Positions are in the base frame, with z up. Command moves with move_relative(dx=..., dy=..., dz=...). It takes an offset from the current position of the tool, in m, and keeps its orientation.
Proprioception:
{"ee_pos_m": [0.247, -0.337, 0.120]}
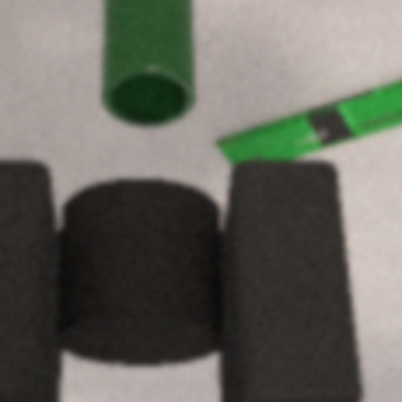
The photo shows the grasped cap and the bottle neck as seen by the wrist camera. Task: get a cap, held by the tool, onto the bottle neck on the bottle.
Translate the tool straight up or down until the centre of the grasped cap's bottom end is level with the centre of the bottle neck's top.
move_relative(dx=0.000, dy=0.000, dz=-0.014)
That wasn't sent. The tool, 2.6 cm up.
move_relative(dx=0.000, dy=0.000, dz=0.026)
